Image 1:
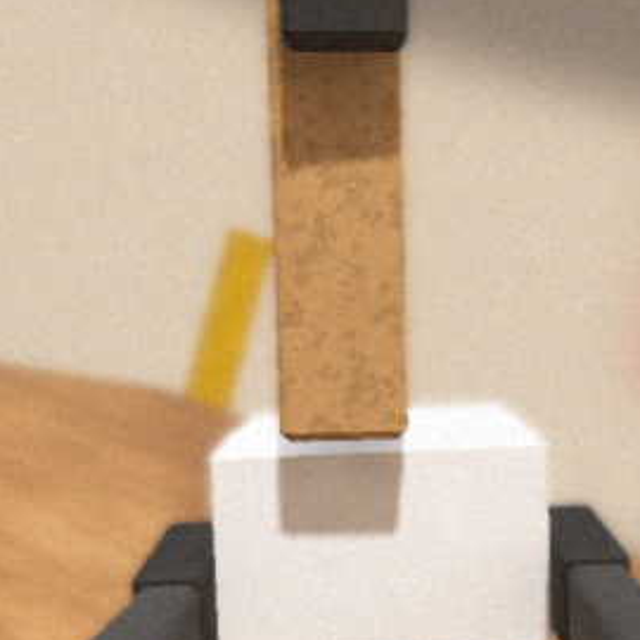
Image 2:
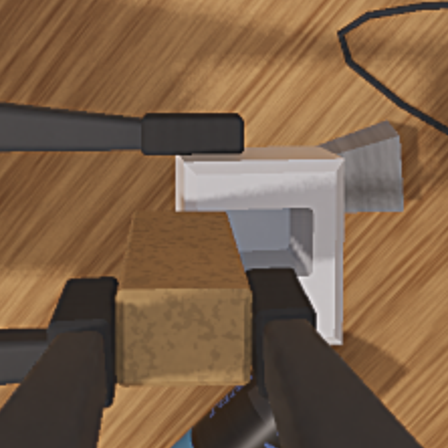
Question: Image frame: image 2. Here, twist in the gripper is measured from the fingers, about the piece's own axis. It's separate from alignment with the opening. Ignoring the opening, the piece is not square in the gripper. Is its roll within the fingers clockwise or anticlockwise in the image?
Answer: Clockwise

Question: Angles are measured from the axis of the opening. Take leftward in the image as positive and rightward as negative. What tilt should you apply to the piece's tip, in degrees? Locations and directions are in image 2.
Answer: 4°

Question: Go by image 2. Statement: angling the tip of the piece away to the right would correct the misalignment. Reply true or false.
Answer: false

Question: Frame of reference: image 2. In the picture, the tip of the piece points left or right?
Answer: right

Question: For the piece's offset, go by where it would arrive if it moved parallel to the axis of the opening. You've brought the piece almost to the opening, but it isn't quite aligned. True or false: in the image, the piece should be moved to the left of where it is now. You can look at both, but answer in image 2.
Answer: False

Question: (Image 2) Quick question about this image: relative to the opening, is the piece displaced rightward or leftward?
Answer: It's displaced leftward.
